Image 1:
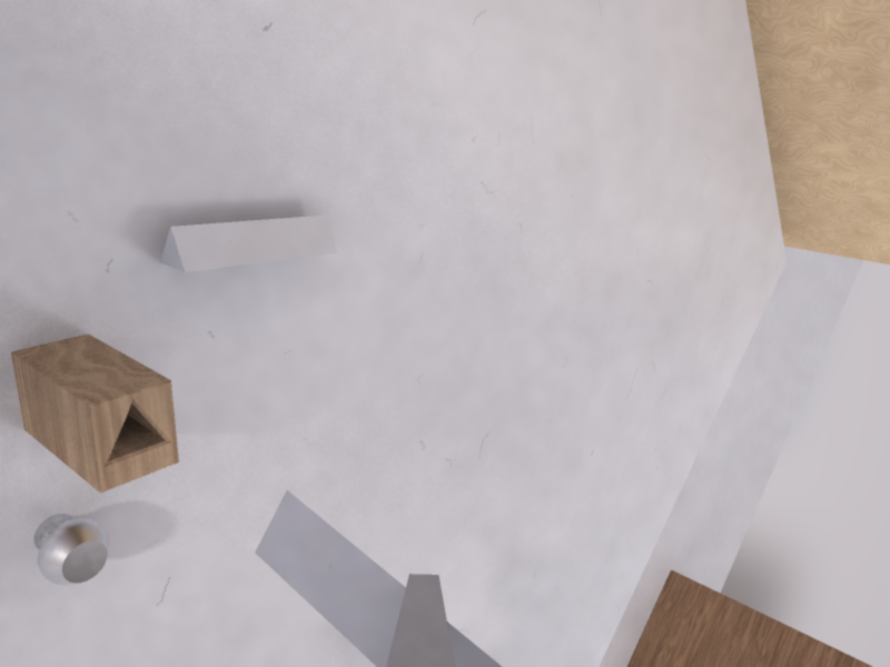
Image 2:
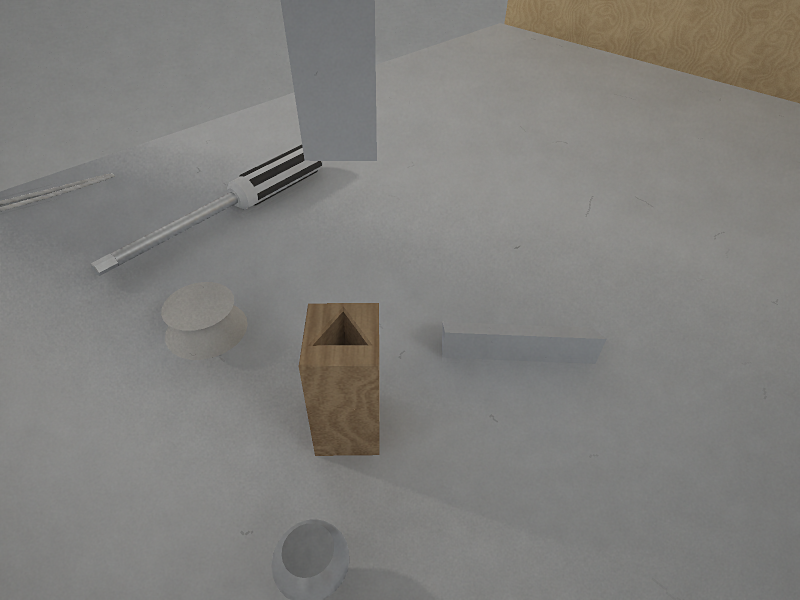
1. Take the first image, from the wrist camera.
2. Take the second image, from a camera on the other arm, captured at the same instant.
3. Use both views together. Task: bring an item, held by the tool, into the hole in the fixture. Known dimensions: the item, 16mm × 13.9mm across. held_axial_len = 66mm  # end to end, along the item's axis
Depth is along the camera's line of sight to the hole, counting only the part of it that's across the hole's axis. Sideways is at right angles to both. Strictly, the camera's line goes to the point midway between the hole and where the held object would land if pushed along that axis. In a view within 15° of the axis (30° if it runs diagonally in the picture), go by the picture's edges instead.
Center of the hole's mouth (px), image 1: (137, 436)
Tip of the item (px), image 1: (284, 521)
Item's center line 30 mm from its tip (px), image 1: (373, 598)
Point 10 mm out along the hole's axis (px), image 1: (155, 448)
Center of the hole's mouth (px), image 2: (341, 331)
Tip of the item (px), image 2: (341, 148)
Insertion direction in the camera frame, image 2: [-0.02, 0.72, 0.69]
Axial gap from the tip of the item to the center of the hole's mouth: 61.5 mm
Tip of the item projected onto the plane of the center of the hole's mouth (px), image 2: (353, 331)
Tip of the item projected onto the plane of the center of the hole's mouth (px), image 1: (149, 431)
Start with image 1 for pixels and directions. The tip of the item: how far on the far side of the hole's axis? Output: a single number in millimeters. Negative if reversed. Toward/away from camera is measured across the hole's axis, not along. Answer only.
2.3
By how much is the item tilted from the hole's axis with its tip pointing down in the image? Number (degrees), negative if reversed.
-5
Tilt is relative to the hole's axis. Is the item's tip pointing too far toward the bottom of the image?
No
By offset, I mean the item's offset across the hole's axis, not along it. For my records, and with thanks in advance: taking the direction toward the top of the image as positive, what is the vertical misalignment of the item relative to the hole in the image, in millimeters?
+2.8 mm
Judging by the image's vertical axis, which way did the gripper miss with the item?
Up
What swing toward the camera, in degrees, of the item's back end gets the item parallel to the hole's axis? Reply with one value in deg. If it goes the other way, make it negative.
6
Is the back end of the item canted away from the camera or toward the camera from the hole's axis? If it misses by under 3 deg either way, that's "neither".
Away
